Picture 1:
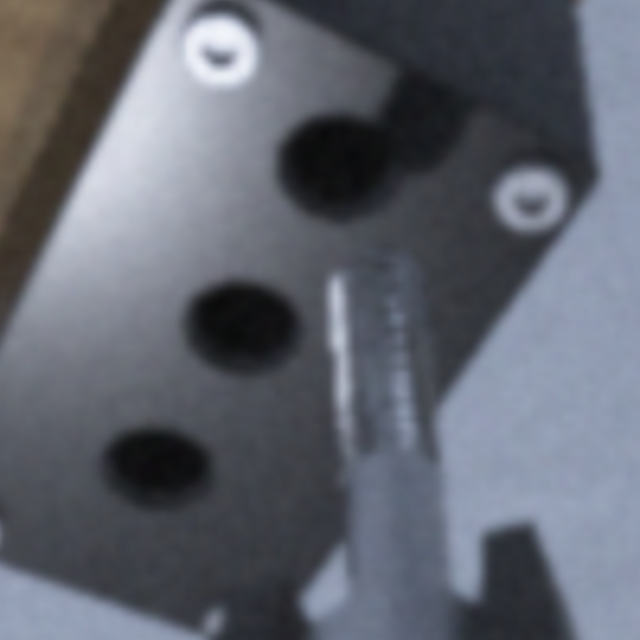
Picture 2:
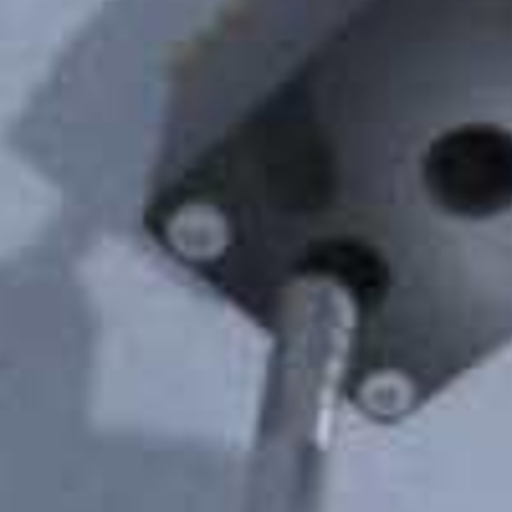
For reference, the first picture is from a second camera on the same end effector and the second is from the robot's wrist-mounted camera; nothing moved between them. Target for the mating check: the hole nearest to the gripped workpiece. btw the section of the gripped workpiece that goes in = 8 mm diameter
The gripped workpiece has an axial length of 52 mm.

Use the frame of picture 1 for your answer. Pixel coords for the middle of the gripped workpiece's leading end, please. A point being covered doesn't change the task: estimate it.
[380, 282]
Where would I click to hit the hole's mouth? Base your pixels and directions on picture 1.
[339, 168]
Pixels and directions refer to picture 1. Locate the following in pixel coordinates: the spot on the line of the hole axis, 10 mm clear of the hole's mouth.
[337, 232]
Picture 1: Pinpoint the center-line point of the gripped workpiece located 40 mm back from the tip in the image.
[401, 607]
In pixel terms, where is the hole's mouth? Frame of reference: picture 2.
[340, 280]
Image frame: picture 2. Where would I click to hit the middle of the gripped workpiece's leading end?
[315, 304]
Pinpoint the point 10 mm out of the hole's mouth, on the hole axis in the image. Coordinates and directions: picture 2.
[337, 332]
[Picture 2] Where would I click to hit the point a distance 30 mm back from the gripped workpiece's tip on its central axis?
[287, 486]
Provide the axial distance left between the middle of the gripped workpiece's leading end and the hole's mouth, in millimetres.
11.7 mm
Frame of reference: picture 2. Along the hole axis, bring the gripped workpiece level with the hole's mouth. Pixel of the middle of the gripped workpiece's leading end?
[320, 244]
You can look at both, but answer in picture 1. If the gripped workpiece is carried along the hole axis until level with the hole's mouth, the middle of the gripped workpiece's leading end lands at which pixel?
[381, 205]
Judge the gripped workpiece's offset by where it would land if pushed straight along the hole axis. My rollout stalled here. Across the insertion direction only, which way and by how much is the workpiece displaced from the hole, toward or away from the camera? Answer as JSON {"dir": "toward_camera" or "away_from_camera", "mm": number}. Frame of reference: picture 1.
{"dir": "away_from_camera", "mm": 3.8}
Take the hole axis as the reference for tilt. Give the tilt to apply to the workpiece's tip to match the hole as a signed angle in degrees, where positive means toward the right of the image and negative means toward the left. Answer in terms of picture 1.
+3°
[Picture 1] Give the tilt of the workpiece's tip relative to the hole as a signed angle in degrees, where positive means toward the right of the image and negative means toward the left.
-3°
